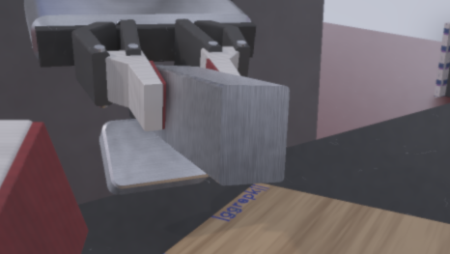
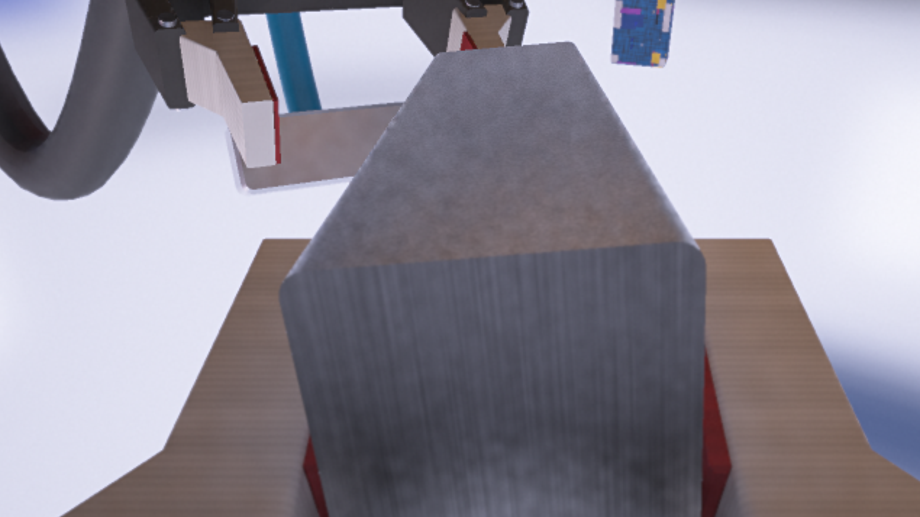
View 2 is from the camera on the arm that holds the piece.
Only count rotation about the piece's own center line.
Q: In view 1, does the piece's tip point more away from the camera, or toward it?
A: toward
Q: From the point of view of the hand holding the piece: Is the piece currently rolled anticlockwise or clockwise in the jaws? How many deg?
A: anticlockwise, 4.7°
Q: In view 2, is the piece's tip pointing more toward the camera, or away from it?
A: away
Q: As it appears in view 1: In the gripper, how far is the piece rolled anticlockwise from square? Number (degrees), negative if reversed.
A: -4.7
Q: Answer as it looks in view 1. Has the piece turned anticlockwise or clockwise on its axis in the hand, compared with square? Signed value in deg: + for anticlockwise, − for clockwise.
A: -4.7
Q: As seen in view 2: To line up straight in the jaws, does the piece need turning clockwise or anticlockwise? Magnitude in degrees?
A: clockwise, 4.7°
